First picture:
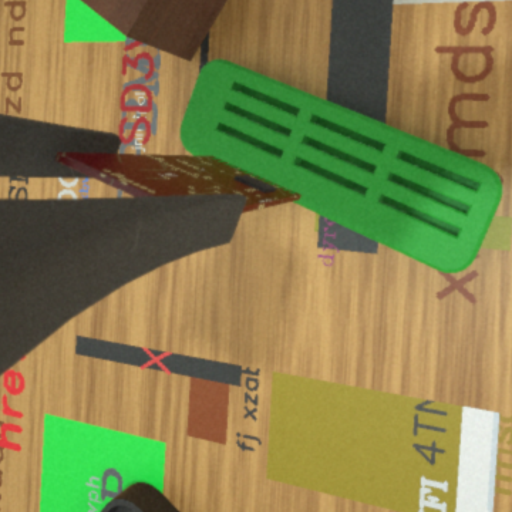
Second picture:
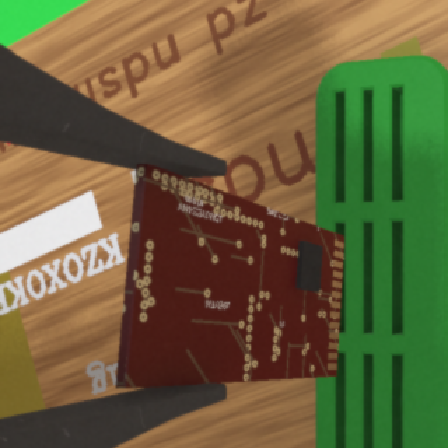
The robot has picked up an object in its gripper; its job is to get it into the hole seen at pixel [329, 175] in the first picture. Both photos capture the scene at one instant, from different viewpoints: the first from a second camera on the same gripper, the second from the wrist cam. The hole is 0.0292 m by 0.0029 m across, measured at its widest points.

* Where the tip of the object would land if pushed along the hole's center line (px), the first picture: (311, 179)
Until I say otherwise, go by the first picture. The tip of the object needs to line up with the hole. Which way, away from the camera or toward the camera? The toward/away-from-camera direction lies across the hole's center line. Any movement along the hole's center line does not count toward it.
Toward
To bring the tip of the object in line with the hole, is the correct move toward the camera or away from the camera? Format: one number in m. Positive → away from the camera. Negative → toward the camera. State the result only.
-0.007
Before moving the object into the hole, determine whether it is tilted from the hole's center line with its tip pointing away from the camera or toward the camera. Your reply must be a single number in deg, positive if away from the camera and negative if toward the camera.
6.1
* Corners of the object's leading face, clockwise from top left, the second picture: (338, 236), (345, 236), (337, 376), (329, 376)
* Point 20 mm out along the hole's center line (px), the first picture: (304, 174)
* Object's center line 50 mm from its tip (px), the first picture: (129, 187)
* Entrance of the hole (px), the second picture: (396, 277)
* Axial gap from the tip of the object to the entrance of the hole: 0.037 m
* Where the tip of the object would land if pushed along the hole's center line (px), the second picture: (410, 300)
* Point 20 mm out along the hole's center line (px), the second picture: (359, 277)
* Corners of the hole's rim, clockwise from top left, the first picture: (295, 156), (367, 187), (364, 195), (292, 163)
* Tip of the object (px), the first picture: (255, 177)
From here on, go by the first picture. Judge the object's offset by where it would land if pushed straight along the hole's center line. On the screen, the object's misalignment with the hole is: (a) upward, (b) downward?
(b) downward
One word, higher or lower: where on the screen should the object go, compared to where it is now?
higher
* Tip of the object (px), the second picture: (337, 305)
